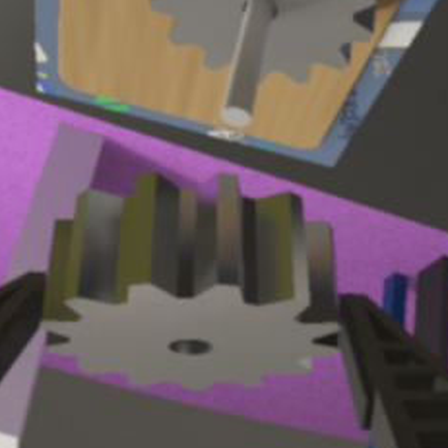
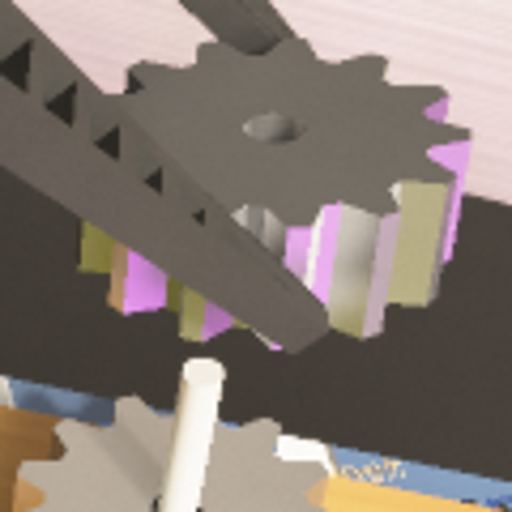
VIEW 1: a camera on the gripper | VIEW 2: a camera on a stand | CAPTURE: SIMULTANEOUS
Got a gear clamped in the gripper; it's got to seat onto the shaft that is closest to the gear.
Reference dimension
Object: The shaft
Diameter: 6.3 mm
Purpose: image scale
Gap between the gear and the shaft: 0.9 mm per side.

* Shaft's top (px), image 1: (235, 117)
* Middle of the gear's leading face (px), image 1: (192, 249)
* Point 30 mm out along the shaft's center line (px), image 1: (207, 249)
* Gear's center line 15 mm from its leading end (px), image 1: (191, 324)
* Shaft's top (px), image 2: (203, 372)
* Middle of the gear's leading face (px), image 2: (259, 247)
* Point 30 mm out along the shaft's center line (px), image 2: (231, 224)
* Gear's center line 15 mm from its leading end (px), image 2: (271, 156)
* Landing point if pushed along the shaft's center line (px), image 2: (230, 388)
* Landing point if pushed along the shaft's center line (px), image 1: (220, 127)
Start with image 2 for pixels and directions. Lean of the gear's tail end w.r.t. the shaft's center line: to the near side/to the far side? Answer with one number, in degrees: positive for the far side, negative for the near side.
10
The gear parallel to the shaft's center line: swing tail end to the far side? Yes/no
No
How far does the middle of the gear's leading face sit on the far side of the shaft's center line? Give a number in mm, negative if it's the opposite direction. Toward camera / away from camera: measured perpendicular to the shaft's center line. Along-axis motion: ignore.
-2.7
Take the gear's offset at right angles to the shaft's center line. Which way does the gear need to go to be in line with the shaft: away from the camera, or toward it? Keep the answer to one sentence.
It needs to go away from the camera.
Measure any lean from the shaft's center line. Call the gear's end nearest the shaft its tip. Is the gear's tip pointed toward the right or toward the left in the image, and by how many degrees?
Toward the right, 3°
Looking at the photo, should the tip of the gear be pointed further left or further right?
It should be pointed further left.
